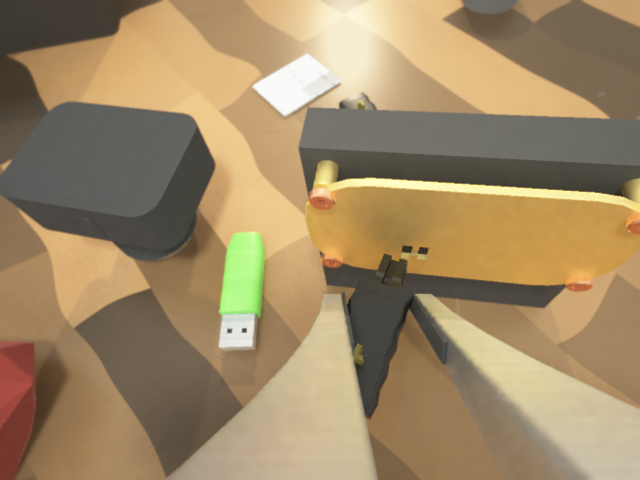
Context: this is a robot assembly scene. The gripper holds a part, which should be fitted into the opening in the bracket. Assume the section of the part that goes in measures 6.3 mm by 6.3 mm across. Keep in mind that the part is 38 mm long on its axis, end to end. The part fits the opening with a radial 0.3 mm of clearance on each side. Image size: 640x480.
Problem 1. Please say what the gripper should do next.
Swing the part's back end 14° right, pivoting on its tip. Roll it 2° clockwise, as seen from its back end. Shift the part 5 mm right. Then slide it straight in.

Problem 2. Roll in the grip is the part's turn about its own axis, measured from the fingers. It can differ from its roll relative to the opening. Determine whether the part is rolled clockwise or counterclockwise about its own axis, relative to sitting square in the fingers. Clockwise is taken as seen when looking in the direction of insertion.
Counterclockwise

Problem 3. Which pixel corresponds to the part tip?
(395, 262)

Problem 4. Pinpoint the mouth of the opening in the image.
(414, 252)

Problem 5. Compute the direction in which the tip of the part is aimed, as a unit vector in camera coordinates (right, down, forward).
[0.40, -0.82, 0.42]

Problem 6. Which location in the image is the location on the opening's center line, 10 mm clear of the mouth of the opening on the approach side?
(413, 287)

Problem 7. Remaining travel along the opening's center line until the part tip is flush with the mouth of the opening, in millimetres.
3 mm

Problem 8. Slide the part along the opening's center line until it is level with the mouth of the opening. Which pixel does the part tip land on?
(396, 252)

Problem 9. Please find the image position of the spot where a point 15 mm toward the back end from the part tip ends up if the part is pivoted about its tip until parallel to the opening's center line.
(391, 316)
